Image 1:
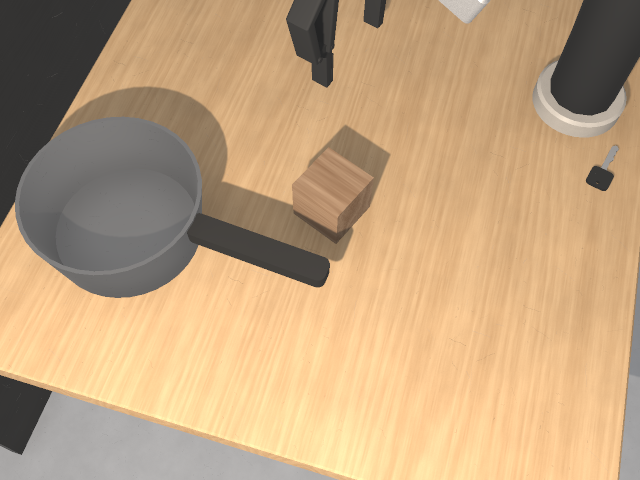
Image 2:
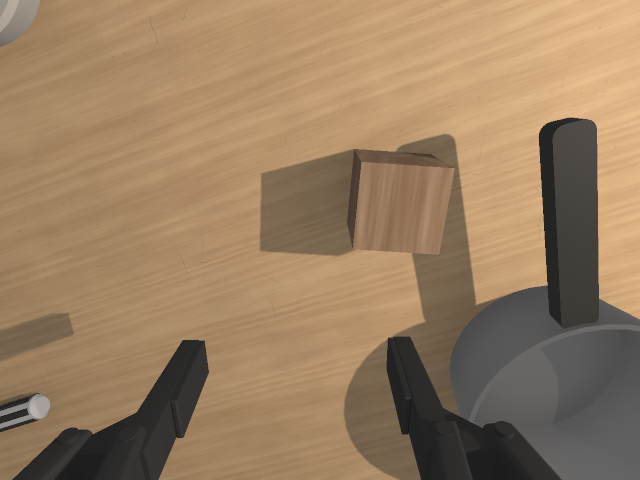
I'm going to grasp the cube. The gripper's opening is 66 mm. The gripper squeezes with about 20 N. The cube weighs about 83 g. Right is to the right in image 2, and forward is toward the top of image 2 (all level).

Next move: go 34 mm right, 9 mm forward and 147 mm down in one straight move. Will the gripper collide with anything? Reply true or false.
true
